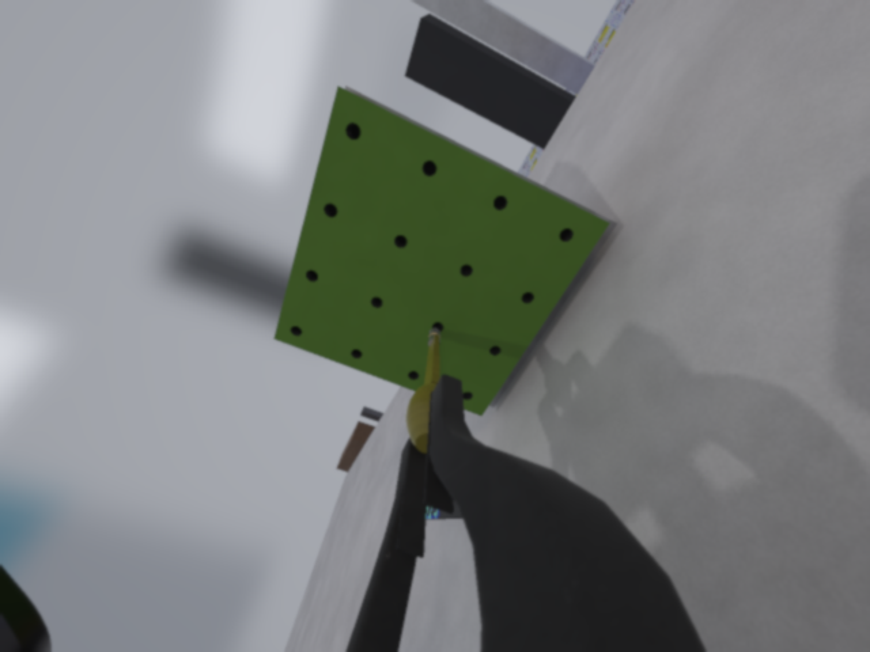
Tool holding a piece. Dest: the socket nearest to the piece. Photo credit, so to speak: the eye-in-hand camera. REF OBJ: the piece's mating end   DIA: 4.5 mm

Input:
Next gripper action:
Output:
Tilt the piece's rear end 4° to the far side, pivoting on its tip. Shift the piece 1.2 mm right and 2.3 mm to the near side. Then push it straight in.

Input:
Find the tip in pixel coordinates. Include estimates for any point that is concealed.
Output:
(434, 332)

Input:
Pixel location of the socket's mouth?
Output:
(437, 327)

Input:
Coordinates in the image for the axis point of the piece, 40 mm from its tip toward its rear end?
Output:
(431, 384)

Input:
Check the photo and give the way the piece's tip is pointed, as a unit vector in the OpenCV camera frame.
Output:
[0.02, -0.41, 0.91]

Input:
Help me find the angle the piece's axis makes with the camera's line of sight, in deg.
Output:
25°

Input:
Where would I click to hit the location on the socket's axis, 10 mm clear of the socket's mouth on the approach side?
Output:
(437, 338)

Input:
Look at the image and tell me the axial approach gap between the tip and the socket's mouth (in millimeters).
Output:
0.8 mm

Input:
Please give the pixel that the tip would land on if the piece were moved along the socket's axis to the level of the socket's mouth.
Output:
(434, 331)

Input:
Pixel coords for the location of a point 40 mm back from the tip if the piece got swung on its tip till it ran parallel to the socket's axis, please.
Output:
(429, 391)
